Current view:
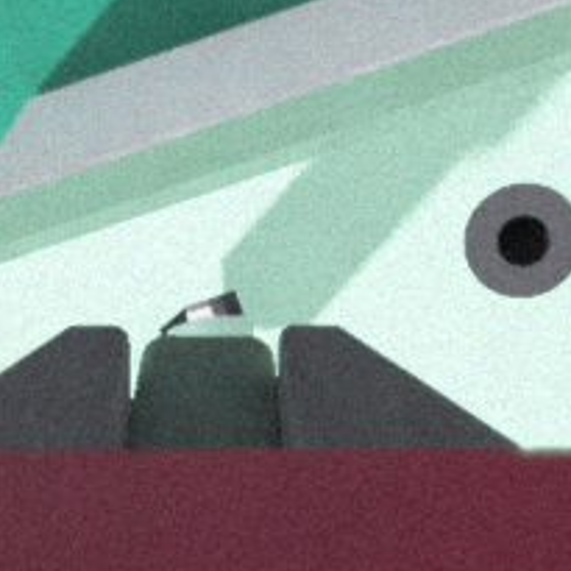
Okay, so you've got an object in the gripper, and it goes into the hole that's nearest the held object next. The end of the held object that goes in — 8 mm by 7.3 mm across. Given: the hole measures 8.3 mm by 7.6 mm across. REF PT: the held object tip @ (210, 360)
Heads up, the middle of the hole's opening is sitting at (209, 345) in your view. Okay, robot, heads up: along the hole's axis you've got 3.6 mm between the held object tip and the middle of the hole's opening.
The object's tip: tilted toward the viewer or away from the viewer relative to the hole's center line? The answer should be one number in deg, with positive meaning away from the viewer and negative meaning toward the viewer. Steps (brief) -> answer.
Tip at (210, 360)
20 mm back along its center line: (205, 447)
If it were straight, that would be at (209, 457)
The difference has a component of 10.4 px toward the viewer
At about 12.56 px/mm, that's 10.4 / 12.56 = 0.8 mm
Its rear end leans asin(0.8 / 20) = 2° that way, so its tip points away from the viewer
Final answer: 2

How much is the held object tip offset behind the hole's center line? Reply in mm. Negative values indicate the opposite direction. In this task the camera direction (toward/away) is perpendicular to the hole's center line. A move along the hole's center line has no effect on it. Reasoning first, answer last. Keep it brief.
Tip at (210, 360), hole at (209, 345)
Gap along the axis ≈ 3.6 mm
Pushed straight in, it lands at (210, 345)
Its miss has a component of 0.3 px away from the viewer
Scale that way ≈ 10.56 px/mm
Offset = 0.3 / 10.56 = 0.0 mm
Final answer: 0.0

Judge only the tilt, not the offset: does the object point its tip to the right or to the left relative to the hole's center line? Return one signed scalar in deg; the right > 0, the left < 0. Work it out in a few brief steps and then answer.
Tip at (210, 360)
20 mm back along its center line: (205, 447)
If it were straight, that would be at (209, 457)
The difference has a component of 3.9 px to the left
At about 13.51 px/mm, that's 3.9 / 13.51 = 0.3 mm
Its rear end leans asin(0.3 / 20) = 1° that way, so its tip points to the right
Final answer: 1

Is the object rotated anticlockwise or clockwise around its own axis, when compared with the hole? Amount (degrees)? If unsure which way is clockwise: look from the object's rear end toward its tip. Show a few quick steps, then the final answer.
Across its tip, its midline runs from (168, 359) to (252, 360)
Matched to the hole, that would run from (170, 373) to (249, 346)
So it's rolled about 19° clockwise
Final answer: 19° clockwise
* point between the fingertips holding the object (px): (204, 416)
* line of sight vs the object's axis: 19°
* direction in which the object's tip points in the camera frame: [0.01, -0.18, 0.98]
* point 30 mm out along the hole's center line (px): (208, 496)
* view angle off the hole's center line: 20°
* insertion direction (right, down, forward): [0.00, -0.22, 0.98]
